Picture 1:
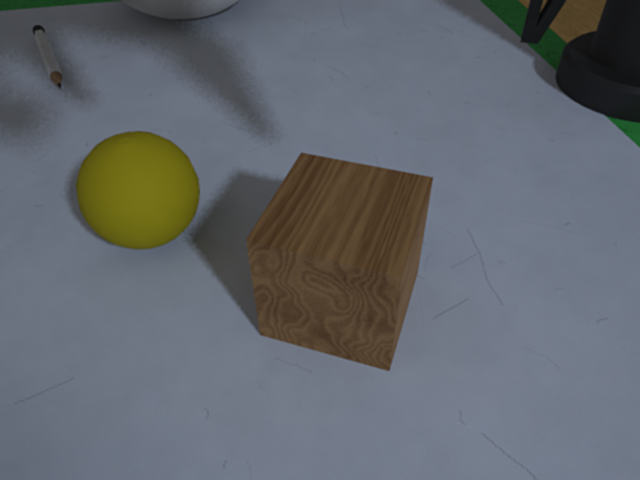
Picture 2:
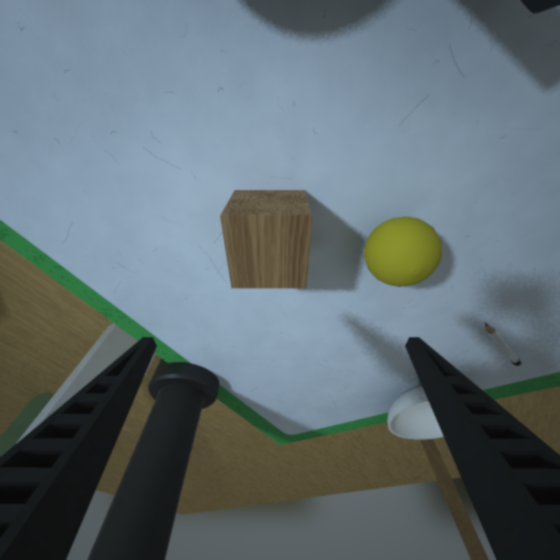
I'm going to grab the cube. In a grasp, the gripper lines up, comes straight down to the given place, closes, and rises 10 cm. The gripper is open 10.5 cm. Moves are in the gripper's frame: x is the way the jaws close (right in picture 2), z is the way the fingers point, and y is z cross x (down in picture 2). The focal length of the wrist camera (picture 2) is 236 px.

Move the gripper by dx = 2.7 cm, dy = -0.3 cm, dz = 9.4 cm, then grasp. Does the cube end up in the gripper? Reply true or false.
false

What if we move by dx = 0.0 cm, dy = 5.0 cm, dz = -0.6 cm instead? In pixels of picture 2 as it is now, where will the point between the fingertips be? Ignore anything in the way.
(280, 413)

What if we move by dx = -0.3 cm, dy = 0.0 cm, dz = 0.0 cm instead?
(274, 341)

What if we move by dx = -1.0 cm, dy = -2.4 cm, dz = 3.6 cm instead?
(260, 249)

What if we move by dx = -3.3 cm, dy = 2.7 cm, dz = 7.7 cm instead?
(236, 282)

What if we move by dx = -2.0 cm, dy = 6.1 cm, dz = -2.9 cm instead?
(237, 475)

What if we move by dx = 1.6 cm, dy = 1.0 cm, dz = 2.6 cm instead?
(310, 315)

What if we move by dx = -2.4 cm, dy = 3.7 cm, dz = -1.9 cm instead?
(226, 429)

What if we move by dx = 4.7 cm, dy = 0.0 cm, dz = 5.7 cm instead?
(356, 267)
